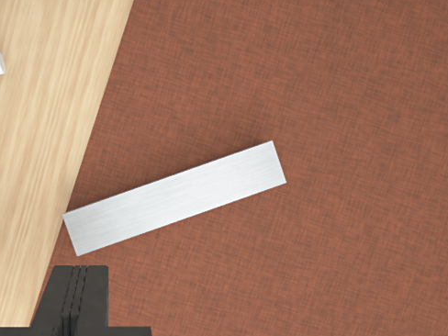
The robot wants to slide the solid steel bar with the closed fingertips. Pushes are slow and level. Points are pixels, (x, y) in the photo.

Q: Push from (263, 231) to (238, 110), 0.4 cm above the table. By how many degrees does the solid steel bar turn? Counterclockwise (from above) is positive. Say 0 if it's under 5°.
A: 38

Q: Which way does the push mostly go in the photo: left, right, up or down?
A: up
